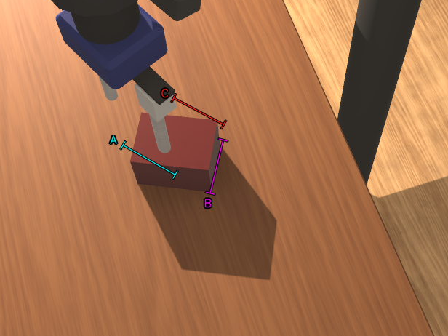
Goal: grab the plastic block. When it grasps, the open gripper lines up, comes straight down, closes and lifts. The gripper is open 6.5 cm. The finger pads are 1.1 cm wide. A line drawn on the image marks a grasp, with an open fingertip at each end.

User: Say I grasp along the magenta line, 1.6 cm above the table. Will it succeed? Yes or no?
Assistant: No
